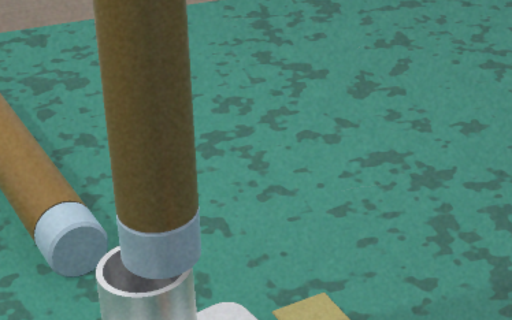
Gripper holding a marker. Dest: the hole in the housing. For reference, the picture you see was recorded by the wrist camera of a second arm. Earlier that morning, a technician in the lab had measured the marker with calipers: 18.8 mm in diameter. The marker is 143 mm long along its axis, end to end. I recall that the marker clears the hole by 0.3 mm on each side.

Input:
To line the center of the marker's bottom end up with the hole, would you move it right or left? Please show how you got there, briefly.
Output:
Bottom at [161, 254], hole at [144, 267]
Gap along the axis ≈ 2.0 mm
Pushed straight in, it lands at [162, 261]
Its miss has a component of 18.7 px right
Scale that way ≈ 4.3 px/mm
Offset = 18.7 / 4.3 = 4.3 mm
Answer: Left

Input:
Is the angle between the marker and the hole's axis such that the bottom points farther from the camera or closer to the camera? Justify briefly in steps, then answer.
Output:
If it were straight, the marker would be seen about 55° from end-on
It's seen about 50° from end-on
Its back end leans 55 - 50 = 5° closer to the camera, so its bottom points farther from the camera
Answer: Farther

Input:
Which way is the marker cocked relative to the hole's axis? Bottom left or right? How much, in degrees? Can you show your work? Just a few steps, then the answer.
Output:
Bottom at [161, 254]
50 mm back along its center line: [145, 72]
If it were straight, that would be at [142, 62]
The difference has a component of 2.5 px right
At about 4.74 px/mm, that's 2.5 / 4.74 = 0.5 mm
Its back end leans asin(0.5 / 50) = 1° that way, so its bottom points left
Answer: 1° left
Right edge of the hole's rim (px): [185, 261]
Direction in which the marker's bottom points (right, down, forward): [0.02, 0.86, 0.51]
